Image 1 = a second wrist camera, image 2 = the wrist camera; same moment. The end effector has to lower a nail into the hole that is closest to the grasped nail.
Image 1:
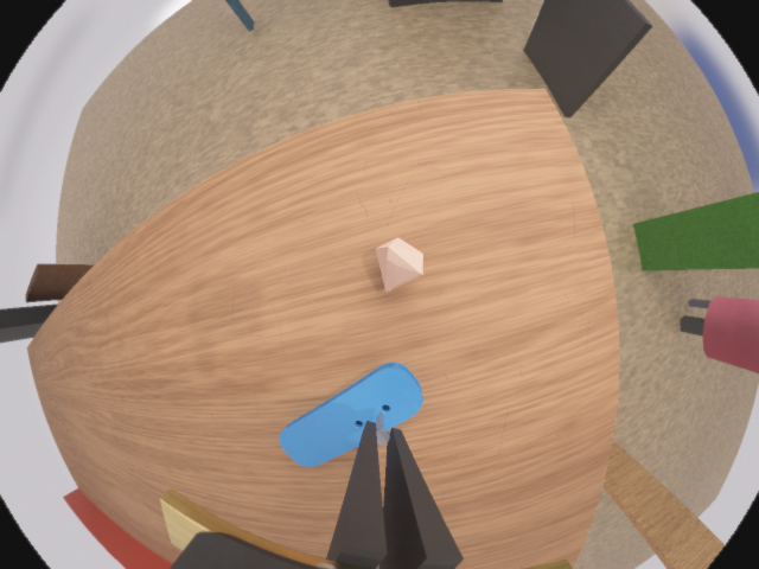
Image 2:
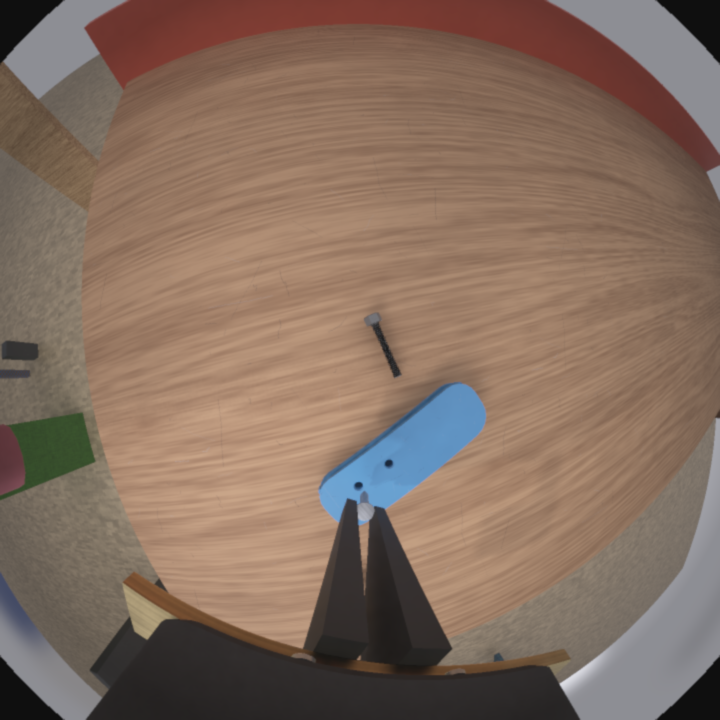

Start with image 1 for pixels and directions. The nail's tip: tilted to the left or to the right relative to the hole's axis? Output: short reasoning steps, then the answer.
Tip at (380, 411)
20 mm back along its center line: (380, 428)
If it were straight, that would be at (376, 427)
The difference has a component of 4.2 px to the right
At about 1.71 px/mm, that's 4.2 / 1.71 = 2.5 mm
Its rear end leans asin(2.5 / 20) = 7° that way, so its tip points to the left
=> left
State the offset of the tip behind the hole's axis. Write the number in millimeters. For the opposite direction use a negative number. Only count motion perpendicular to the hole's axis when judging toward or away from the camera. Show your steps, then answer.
Image 1: tip at (380, 411), hole at (385, 408)
Image 2: tip at (364, 491), hole at (358, 486)
Let g be the gap along the axis, d the offset away from image 1's camera, and s the offset to the right in image 1
s ≈ -2.8 mm
In image 1 it looks 2.6 mm out along the axis: 0.47 g + 0.88 d + 0.01 s = 2.6
In image 2 it looks 3.9 mm out along the axis: 0.4 g - 0.83 d - 0.38 s = 3.9
Solving: g = 6.3 mm, d = -0.4 mm
=> -0.4
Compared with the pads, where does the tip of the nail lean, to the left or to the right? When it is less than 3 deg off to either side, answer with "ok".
ok
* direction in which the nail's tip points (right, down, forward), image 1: [0.01, -0.09, 1.00]
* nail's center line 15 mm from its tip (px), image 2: (364, 500)
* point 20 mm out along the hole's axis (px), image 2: (362, 499)
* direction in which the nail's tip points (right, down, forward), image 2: [0.01, 0.07, 1.00]
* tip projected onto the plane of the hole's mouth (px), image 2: (363, 487)
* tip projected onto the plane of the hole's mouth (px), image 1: (381, 407)
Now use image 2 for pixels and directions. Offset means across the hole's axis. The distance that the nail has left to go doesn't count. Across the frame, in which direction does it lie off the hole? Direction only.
right
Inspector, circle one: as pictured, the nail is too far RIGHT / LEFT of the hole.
Right
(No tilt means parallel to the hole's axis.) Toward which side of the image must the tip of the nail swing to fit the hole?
Left
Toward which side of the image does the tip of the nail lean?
Right
